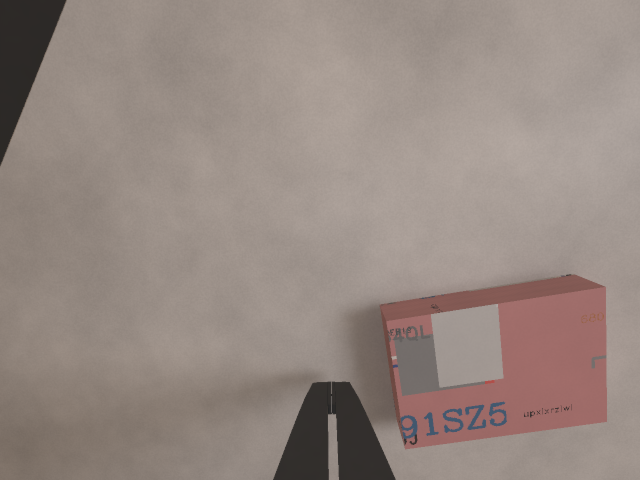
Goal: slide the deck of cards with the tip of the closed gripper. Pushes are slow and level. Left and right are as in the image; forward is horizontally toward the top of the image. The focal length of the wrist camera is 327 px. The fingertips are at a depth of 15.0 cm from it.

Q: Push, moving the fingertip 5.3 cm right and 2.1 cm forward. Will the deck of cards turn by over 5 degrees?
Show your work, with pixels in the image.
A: The push goes from (331, 385) to (451, 344).
In the image, it goes mostly right.
The center of mass is at (489, 361).
The push's line passes above the center of mass.
Pushing right, above the center of mass, turns it clockwise.
Answer: Yes

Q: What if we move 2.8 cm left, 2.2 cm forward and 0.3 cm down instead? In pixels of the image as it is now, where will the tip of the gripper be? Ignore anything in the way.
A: (270, 337)

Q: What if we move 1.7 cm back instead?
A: (331, 417)

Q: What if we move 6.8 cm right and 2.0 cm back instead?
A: (476, 425)
